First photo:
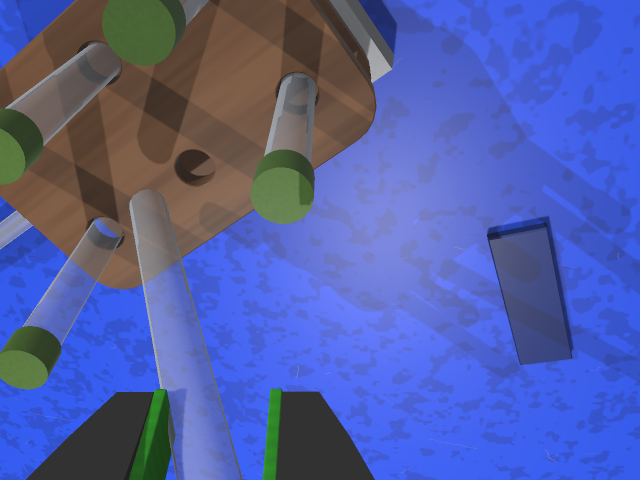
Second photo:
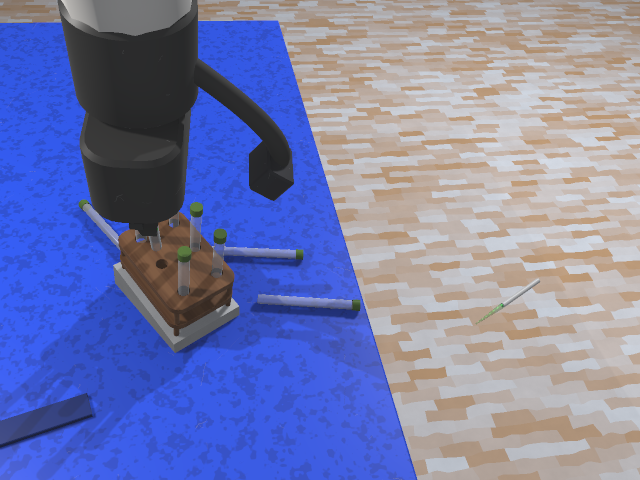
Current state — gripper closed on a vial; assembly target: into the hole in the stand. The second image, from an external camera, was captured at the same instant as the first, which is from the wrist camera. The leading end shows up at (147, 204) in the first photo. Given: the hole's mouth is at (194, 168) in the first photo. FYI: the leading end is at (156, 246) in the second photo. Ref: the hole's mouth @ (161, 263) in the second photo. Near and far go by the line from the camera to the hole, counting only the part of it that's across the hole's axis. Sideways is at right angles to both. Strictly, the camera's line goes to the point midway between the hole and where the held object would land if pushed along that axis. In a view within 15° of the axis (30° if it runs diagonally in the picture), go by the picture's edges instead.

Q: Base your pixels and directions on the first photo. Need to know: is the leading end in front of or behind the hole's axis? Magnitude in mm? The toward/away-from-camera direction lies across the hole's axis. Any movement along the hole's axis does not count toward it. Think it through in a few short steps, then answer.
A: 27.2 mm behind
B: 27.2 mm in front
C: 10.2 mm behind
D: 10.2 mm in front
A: The first photo: leading end at (147, 204), hole at (194, 168)
The second photo: leading end at (156, 246), hole at (161, 263)
Let g be the gap along the axis, d the offset away from the first photo's camera, and s the offset to the right in the first photo
s ≈ -6.9 mm
In the first photo it looks 13.7 mm out along the axis: 0.46 g + 0.89 d + 0.04 s = 13.7
In the second photo it looks -4.4 mm across the axis (right is positive): -0.82 d - 0.58 s = -4.4
Solving: g = 10.6 mm, d = 10.2 mm
=> C
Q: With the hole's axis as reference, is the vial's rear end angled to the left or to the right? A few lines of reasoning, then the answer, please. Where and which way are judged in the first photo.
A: Leading end at (147, 204)
50 mm back along its center line: (173, 319)
If it were straight, that would be at (81, 325)
The difference has a component of 79.3 px to the right
At about 5.23 px/mm, that's 79.3 / 5.23 = 15.2 mm
Its rear end leans asin(15.2 / 50) = 18° that way, so its leading end points to the left
=> Right
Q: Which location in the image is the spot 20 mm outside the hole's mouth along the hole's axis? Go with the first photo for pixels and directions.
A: (179, 202)
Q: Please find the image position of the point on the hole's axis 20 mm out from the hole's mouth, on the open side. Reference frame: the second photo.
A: (161, 250)
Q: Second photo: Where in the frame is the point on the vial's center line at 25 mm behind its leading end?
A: (154, 237)
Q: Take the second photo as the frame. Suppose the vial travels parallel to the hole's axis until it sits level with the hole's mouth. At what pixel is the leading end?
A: (156, 253)
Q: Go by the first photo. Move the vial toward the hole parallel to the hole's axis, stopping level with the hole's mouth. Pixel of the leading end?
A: (157, 185)
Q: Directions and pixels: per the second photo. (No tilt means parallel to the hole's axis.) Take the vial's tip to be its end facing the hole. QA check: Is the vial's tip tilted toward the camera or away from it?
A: The tip is tilted 20° away from the camera.
